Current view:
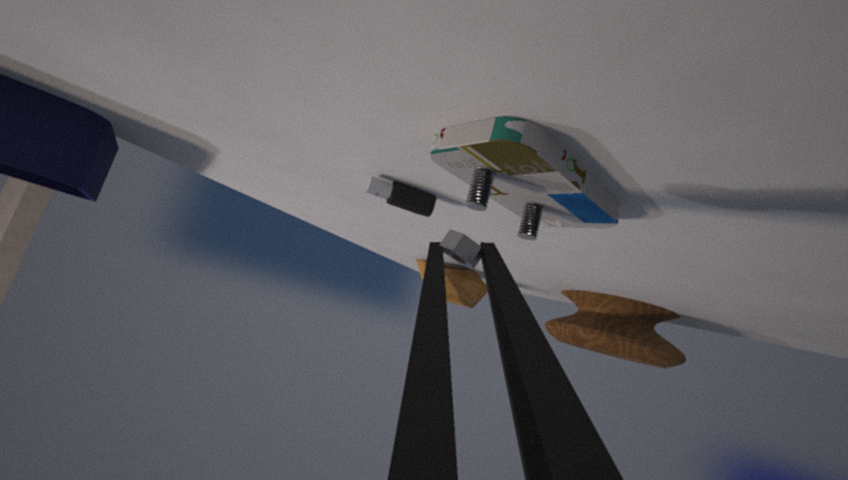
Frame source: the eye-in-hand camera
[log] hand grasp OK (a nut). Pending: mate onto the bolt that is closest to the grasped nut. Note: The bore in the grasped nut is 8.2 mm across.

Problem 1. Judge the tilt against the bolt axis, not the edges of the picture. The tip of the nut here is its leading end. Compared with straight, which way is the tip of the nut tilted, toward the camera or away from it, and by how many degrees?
Away from the camera, 2°

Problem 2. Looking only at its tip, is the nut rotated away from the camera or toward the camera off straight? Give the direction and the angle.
Away from the camera, 2°

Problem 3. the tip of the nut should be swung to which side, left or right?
left

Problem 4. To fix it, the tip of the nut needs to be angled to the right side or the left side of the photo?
It needs to be angled to the left side.
